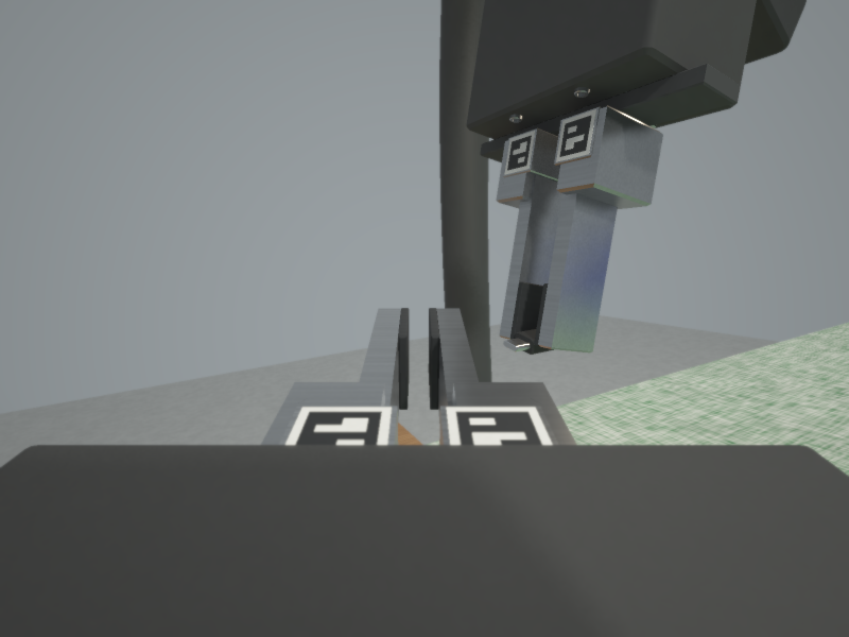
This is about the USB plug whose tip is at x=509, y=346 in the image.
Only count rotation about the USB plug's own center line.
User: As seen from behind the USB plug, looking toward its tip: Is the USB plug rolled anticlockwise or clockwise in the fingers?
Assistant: Anticlockwise
